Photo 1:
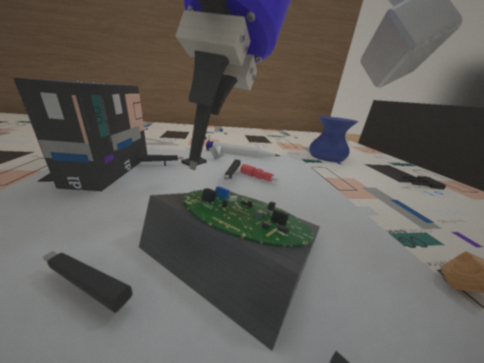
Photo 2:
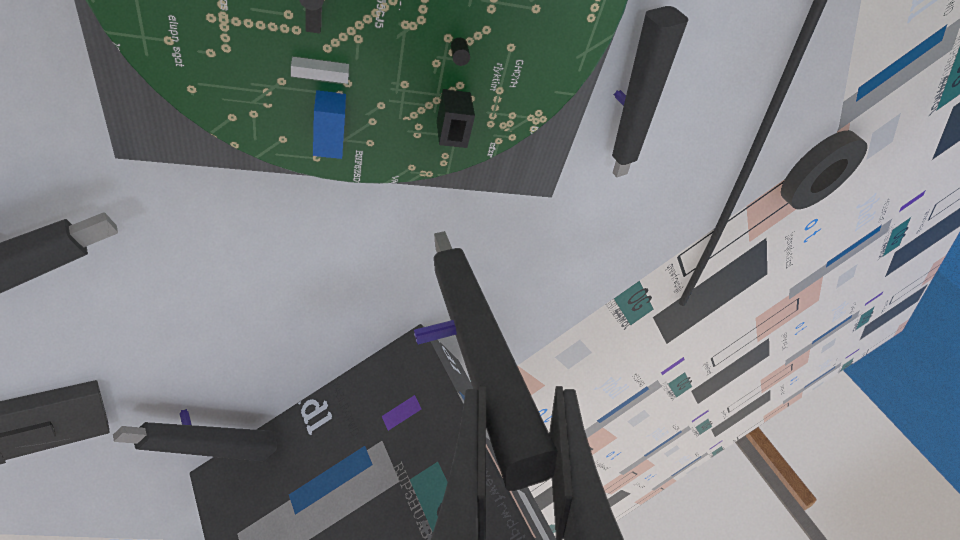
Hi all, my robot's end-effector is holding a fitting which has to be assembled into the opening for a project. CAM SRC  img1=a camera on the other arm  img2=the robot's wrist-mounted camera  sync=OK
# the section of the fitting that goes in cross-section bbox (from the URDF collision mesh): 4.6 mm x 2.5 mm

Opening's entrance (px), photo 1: [210, 189]
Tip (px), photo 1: [192, 169]
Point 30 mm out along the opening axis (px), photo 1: [220, 149]
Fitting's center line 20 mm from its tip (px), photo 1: [197, 144]
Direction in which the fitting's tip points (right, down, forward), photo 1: [-0.26, 0.91, 0.32]
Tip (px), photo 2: [440, 239]
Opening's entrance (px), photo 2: [456, 130]
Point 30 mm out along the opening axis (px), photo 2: [472, 235]
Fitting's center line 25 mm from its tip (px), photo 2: [473, 323]
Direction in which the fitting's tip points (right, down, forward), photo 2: [-0.31, -0.67, 0.67]
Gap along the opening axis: 10 mm
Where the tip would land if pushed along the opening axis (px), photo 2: [437, 209]
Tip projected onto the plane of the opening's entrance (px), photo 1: [189, 180]
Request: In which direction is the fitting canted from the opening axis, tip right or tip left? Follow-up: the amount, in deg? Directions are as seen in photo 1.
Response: 2° right
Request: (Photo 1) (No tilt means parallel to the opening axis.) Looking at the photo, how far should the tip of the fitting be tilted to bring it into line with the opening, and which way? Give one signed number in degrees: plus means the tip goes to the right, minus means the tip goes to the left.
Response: -2°
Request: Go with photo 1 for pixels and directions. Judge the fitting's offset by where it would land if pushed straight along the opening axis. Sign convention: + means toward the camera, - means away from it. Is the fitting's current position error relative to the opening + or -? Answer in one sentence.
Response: The error is -.
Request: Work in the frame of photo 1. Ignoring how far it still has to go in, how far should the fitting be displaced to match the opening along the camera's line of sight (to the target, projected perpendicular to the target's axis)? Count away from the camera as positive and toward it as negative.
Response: -14 mm
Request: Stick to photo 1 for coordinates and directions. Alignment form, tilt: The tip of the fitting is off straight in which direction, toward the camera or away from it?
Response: The tip is off straight by 11° away from the camera.
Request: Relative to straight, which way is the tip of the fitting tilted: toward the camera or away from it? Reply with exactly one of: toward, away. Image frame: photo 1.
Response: away
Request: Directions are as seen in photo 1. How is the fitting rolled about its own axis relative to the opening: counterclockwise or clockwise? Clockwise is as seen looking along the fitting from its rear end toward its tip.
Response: Counterclockwise
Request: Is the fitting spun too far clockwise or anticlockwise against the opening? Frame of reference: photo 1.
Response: anticlockwise
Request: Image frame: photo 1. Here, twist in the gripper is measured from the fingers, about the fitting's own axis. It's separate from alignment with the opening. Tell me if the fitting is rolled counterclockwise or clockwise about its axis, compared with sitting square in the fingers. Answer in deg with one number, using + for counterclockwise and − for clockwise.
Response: 1
